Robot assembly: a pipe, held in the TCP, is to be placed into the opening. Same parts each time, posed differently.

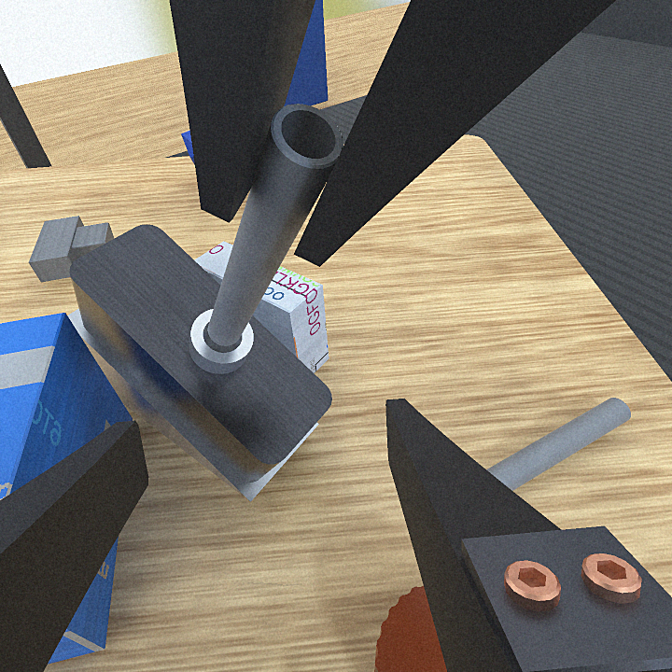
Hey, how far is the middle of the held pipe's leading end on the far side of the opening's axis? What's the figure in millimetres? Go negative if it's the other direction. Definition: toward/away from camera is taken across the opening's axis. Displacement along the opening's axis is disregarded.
1
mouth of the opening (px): (222, 335)
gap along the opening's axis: 2 mm

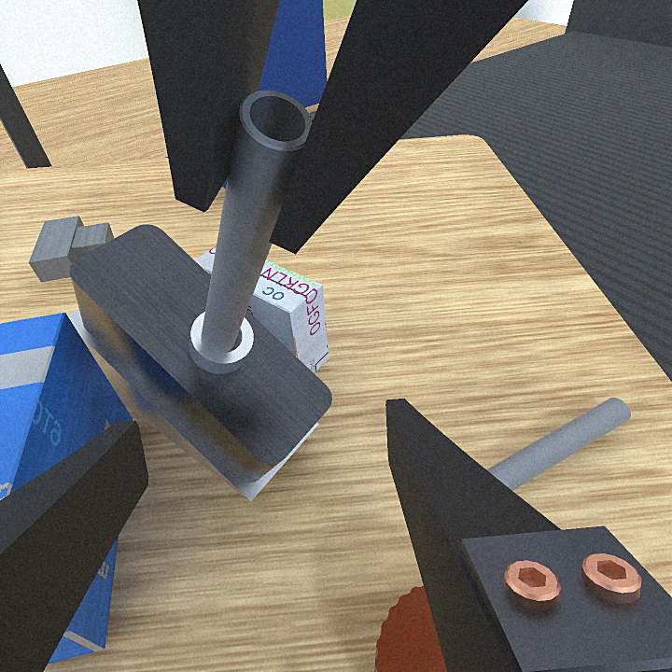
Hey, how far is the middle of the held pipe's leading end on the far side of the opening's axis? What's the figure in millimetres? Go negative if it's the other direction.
-2
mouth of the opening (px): (222, 335)
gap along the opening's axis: 1 mm

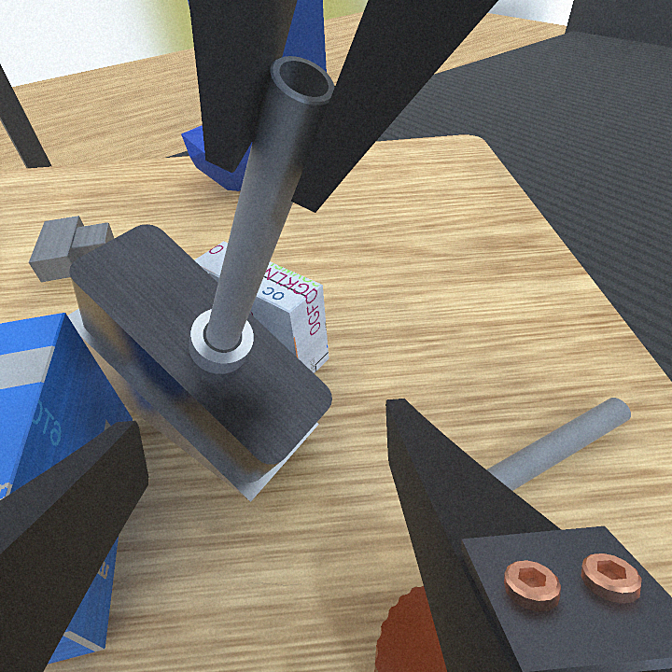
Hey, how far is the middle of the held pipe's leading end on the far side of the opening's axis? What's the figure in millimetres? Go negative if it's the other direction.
0
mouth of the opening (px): (222, 335)
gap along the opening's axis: 0 mm

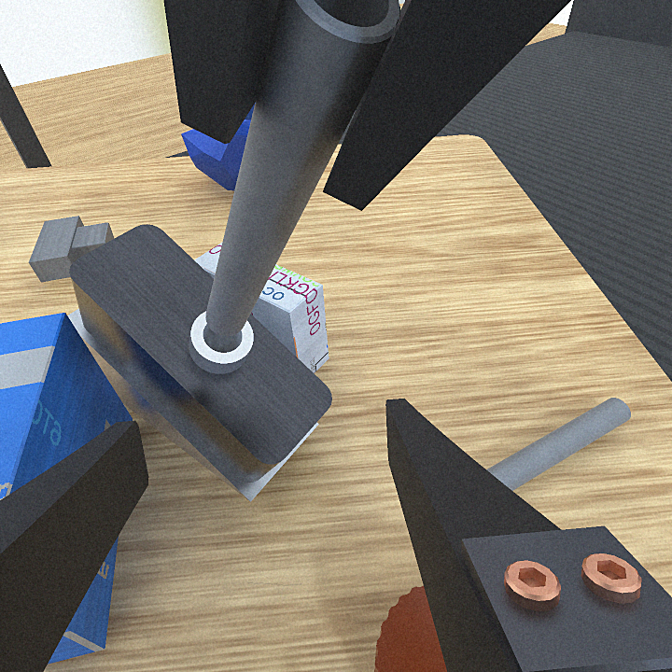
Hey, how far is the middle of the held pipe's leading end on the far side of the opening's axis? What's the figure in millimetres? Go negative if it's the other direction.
-7
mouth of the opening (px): (222, 335)
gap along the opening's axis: 24 mm

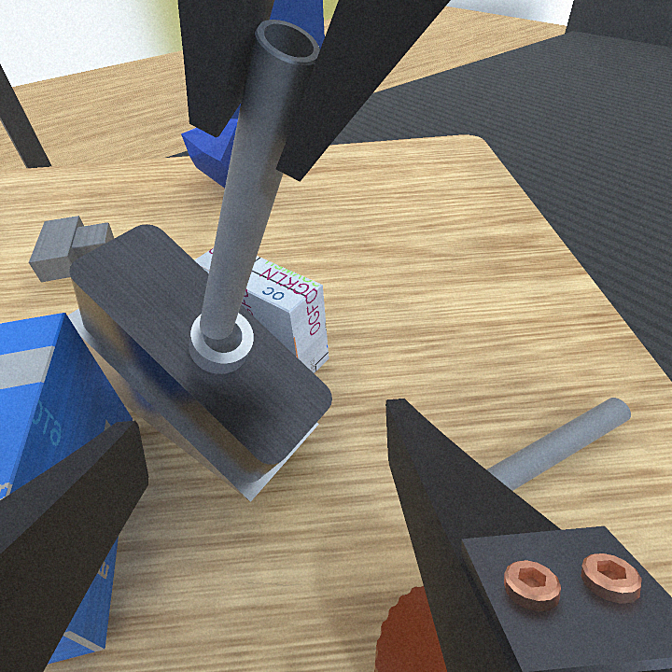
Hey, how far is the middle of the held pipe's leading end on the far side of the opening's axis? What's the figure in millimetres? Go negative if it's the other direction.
2
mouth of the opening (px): (222, 335)
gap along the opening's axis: 2 mm

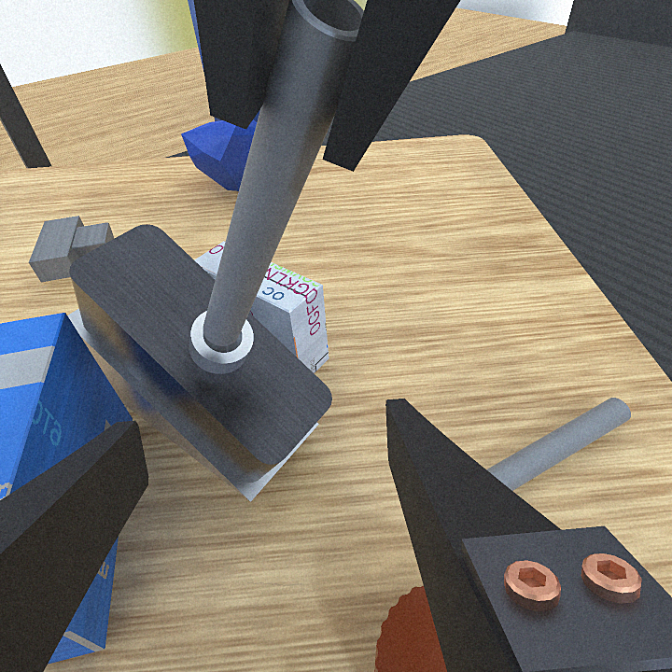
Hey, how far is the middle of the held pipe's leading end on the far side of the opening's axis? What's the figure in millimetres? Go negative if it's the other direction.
-5
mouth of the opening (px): (222, 335)
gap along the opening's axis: 13 mm

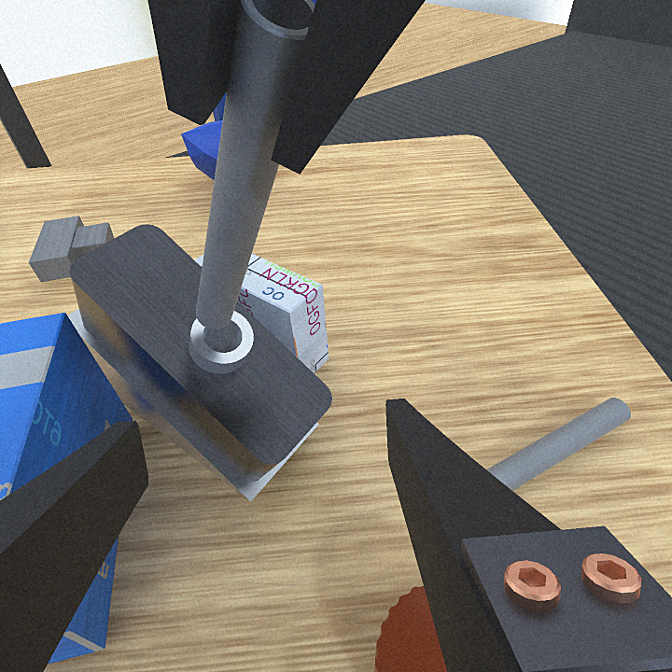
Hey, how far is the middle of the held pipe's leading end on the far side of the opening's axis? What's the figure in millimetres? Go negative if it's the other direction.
1
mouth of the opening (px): (222, 335)
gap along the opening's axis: 11 mm

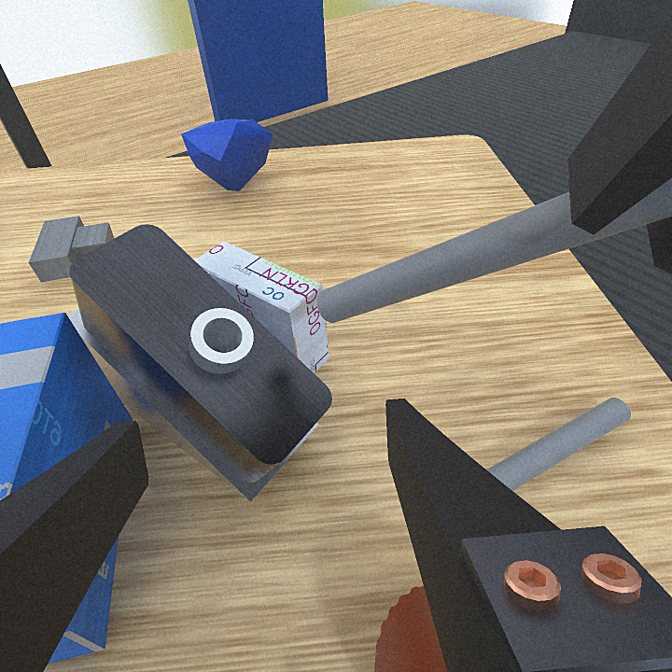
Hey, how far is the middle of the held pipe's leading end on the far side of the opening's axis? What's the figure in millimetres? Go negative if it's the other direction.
13
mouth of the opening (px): (222, 335)
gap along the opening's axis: 21 mm
